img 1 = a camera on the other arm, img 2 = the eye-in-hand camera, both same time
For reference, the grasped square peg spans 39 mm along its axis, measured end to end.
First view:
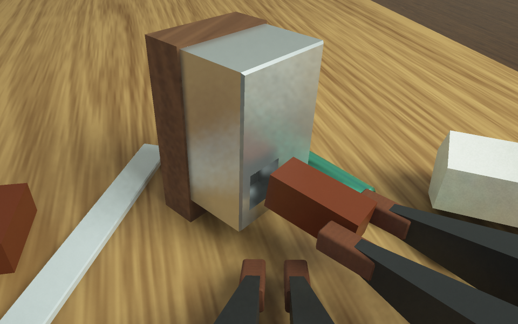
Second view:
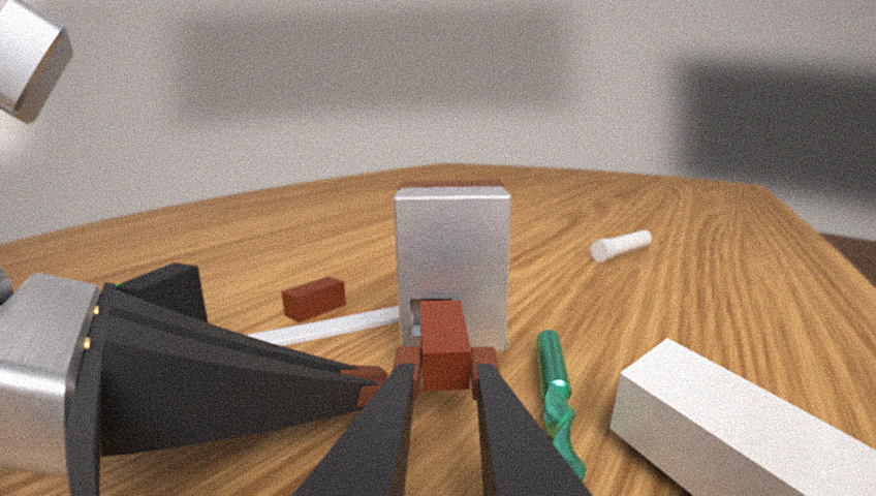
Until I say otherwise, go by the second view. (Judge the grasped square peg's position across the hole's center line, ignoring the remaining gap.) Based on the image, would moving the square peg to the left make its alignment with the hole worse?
No

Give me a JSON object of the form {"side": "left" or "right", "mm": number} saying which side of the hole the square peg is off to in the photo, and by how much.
{"side": "right", "mm": 4}

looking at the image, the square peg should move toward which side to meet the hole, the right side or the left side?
the left side

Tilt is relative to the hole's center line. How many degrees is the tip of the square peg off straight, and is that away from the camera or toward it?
6°, toward the camera

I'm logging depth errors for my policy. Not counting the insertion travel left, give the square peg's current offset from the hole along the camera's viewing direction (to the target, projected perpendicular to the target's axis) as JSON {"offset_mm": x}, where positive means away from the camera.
{"offset_mm": -2}

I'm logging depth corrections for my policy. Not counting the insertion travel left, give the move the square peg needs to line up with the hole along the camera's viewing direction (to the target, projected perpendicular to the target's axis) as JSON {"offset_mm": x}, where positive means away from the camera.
{"offset_mm": 2}

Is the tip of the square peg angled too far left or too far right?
Too far left

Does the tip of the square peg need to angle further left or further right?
Further right
